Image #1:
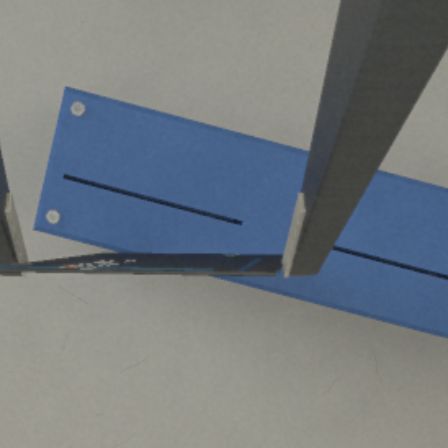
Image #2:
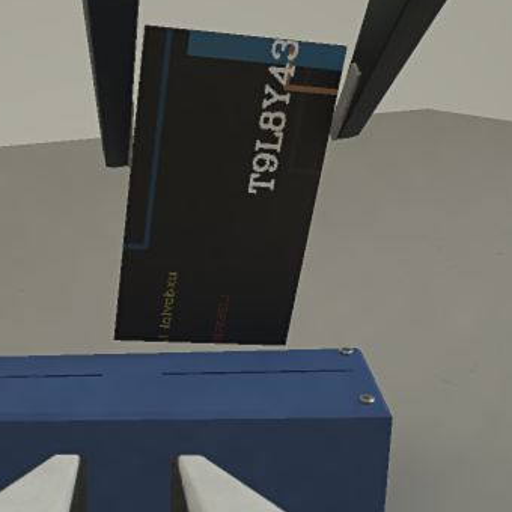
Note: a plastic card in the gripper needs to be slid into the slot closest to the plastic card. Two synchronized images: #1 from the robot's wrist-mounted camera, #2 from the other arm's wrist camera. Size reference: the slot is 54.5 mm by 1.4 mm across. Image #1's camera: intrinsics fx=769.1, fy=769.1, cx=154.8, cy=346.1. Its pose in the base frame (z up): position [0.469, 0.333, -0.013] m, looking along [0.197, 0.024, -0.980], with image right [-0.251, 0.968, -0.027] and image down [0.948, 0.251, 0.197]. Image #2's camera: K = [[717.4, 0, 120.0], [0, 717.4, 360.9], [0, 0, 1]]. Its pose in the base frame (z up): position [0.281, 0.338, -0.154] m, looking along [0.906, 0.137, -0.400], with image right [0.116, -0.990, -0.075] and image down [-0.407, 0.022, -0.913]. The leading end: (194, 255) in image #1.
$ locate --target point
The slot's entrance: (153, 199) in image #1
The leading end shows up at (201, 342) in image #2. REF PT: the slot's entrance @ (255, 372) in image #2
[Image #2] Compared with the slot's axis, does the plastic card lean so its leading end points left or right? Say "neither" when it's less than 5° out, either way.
Left
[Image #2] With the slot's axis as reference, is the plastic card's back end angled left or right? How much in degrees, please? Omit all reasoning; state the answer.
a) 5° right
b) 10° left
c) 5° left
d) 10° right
d
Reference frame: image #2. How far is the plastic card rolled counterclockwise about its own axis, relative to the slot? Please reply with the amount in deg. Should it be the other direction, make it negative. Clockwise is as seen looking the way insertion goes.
15
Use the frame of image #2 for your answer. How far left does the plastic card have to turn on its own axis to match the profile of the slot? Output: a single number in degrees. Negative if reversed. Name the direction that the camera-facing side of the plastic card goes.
15
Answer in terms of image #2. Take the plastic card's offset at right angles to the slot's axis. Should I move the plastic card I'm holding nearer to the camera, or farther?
I should move it nearer.
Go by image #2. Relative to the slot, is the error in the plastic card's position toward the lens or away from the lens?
Away from the lens
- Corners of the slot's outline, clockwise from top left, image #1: (67, 174), (239, 220), (238, 224), (66, 179)
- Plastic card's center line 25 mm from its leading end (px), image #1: (180, 258)
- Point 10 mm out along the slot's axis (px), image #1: (152, 200)
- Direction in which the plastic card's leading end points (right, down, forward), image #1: [0.19, -0.15, 0.97]
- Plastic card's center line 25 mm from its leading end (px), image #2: (213, 264)
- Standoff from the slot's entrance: 4.5 mm
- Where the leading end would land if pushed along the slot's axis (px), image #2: (201, 356)
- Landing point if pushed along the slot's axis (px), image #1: (193, 253)
